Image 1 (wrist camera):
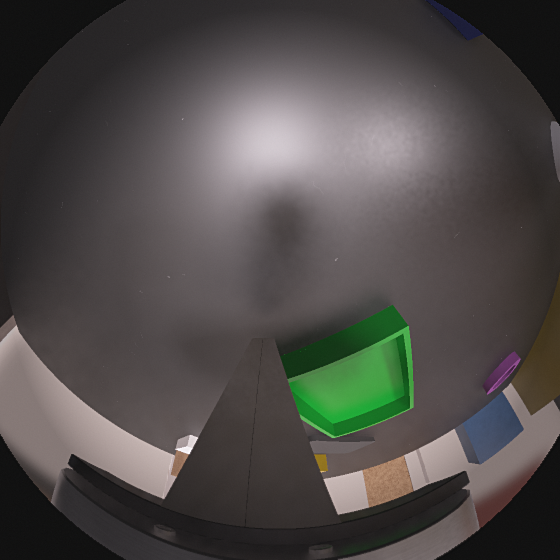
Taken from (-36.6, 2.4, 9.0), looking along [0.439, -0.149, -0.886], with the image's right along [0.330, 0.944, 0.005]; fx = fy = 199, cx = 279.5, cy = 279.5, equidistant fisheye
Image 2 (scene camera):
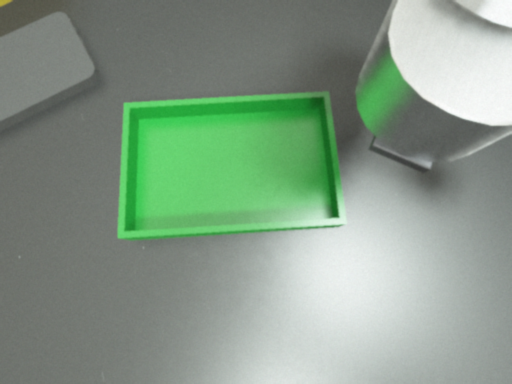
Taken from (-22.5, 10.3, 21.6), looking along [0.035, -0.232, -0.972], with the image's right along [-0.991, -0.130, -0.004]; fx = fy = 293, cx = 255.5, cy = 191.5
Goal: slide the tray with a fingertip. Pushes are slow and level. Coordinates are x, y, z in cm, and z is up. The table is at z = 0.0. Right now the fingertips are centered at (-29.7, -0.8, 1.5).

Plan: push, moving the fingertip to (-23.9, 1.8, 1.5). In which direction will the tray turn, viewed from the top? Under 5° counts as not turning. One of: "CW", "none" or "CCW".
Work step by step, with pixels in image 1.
The push goes from (263, 340) to (330, 384).
In image 1, it goes mostly right.
The center of mass is at (355, 392). Projected to the push's height, it's at (357, 400).
The push's line passes through the center of mass.
Pushing right, through the center of mass, slides it with almost no turn.
Answer: none

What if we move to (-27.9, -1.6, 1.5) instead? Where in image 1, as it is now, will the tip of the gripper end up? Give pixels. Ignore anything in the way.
(262, 363)
